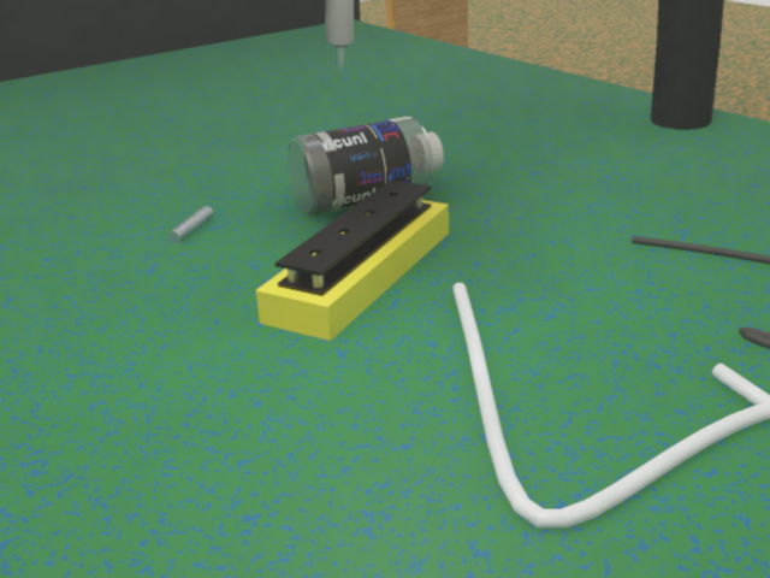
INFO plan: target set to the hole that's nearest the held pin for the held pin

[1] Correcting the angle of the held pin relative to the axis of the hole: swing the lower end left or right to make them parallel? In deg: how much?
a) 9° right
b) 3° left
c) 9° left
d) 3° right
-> d
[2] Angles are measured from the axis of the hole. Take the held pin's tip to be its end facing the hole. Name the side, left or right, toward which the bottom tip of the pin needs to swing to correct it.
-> right
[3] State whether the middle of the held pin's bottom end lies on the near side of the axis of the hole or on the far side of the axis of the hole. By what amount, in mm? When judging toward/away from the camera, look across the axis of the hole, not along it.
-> far side, 1.0 mm
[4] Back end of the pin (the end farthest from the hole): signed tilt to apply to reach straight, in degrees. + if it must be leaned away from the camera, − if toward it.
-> 11°
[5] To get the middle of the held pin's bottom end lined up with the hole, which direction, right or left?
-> left
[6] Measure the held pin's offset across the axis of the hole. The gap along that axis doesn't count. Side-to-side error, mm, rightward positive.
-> 2.6 mm
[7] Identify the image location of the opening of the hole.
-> [344, 231]
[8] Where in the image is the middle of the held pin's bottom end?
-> [339, 75]
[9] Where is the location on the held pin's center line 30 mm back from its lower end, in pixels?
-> [339, 9]
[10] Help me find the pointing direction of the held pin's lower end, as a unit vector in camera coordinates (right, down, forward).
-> [-0.03, 0.78, 0.63]
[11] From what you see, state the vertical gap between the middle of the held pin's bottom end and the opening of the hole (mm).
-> 75.4 mm
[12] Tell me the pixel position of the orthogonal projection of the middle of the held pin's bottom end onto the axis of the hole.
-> [334, 75]
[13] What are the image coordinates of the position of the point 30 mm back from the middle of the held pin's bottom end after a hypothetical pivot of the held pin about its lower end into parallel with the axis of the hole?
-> [335, 5]
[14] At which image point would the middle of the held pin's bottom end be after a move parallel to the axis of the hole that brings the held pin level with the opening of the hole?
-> [349, 230]
